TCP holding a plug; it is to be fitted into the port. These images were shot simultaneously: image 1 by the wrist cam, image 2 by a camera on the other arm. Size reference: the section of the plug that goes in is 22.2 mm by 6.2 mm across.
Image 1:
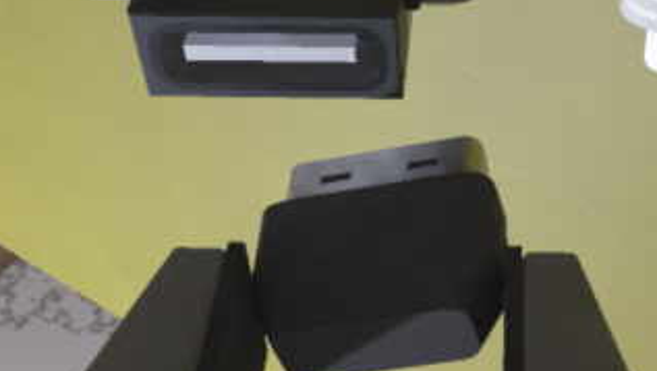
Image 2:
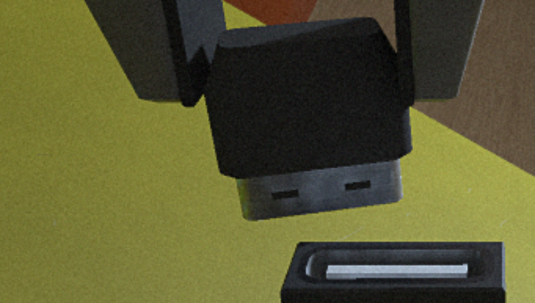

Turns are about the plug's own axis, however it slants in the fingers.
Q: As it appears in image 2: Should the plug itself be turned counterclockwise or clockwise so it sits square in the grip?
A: Clockwise
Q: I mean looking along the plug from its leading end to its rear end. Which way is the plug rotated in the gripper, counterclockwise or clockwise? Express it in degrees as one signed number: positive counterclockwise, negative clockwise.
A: -13
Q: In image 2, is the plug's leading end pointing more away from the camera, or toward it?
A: Away
